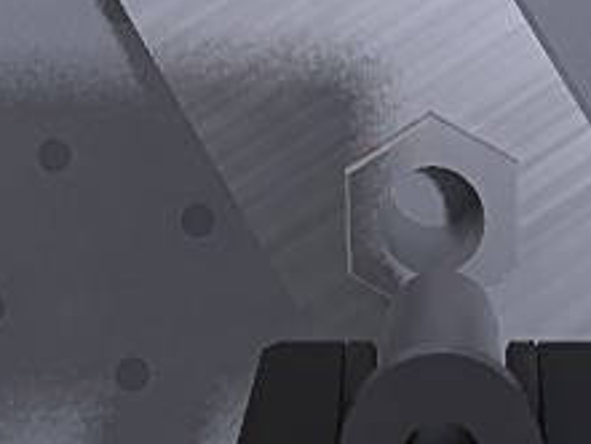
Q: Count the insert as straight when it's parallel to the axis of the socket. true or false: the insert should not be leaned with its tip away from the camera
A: true

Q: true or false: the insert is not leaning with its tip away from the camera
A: false

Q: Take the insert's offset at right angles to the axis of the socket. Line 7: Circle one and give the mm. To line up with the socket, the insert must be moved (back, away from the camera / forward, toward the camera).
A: Back, away from the camera, 1.0 mm

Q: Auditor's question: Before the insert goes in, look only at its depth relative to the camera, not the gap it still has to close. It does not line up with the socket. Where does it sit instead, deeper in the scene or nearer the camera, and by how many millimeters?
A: Nearer the camera, 1.0 mm

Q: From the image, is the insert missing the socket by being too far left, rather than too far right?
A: No

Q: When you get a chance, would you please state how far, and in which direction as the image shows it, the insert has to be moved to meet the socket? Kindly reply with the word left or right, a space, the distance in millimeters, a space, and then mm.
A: left 1.0 mm

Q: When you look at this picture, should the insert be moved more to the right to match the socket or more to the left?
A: left
